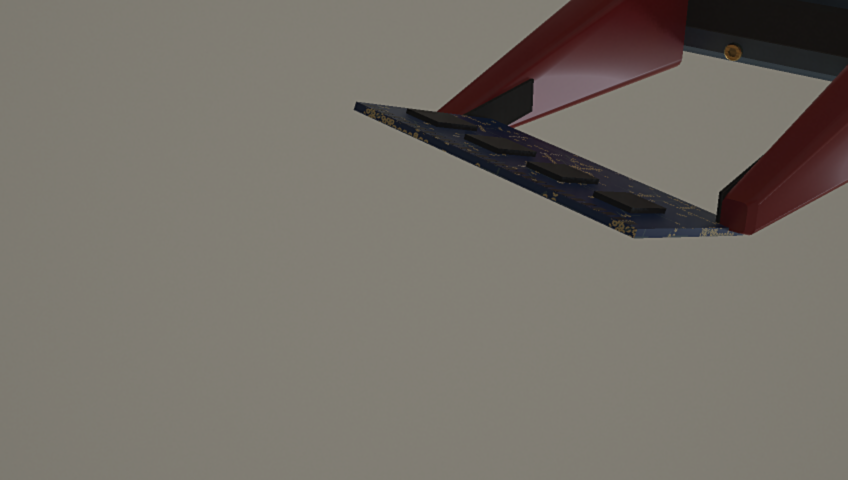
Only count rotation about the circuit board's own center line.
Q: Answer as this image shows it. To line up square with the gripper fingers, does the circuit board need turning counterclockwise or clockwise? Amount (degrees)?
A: 7 degrees counterclockwise
